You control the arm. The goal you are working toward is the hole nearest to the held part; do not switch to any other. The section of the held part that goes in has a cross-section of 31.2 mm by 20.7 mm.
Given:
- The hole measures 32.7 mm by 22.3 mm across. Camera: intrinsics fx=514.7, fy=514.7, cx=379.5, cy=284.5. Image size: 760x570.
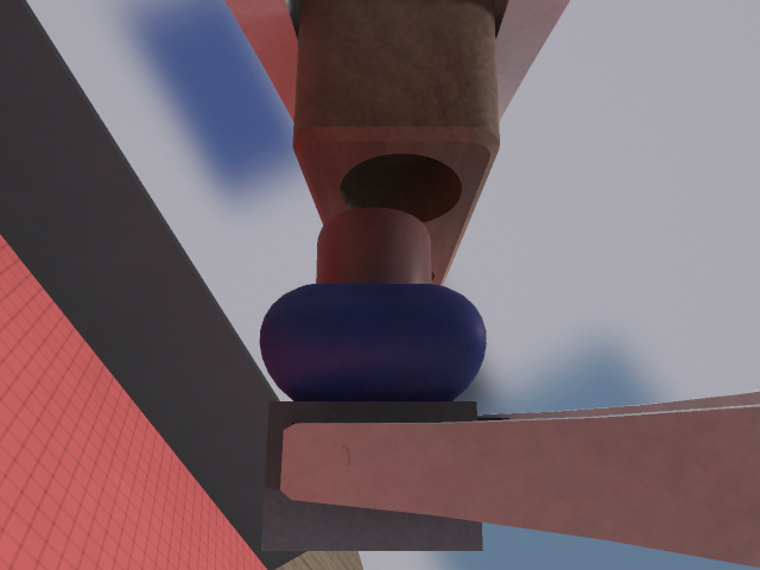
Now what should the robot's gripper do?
Turn the held part 2.1 deg counterclockwise, as seen from its rear end. Shift the held part 4.8 mm right and 1.9 mm to the near side. Then slide it straight in.

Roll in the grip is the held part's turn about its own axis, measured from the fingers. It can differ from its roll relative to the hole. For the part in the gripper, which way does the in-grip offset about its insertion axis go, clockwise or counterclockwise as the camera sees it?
clockwise

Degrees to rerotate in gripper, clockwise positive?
-14.6°

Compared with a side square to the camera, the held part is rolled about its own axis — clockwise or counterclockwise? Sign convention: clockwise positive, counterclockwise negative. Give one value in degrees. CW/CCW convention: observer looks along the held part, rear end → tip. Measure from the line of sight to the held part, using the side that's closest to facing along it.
-0.1
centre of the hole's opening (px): (400, 195)
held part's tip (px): (374, 238)
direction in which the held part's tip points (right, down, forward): [0.00, -0.97, 0.24]
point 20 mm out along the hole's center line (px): (400, 301)
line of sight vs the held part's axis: 70.8 deg
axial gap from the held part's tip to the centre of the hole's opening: 7.7 mm
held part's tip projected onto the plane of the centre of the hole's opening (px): (374, 199)
